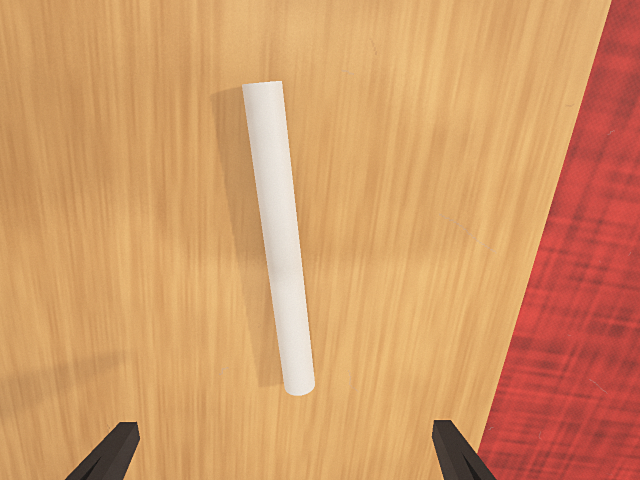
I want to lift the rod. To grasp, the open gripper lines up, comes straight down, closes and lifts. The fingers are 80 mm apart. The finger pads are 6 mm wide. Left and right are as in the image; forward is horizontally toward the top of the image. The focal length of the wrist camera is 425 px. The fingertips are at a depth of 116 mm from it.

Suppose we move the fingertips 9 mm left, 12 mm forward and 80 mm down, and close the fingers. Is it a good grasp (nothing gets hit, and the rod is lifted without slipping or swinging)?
No

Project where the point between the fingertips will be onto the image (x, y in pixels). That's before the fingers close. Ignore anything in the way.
(277, 268)

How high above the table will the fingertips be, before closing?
21 mm

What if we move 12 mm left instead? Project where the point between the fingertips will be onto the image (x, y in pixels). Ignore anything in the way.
(242, 428)
